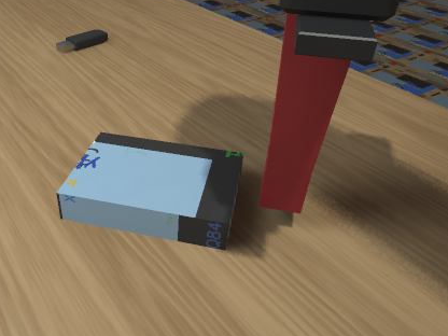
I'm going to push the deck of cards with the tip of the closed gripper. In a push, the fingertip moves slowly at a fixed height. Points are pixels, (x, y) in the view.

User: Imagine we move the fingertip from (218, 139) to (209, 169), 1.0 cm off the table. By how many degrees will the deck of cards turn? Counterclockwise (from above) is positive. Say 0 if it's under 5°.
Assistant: -16
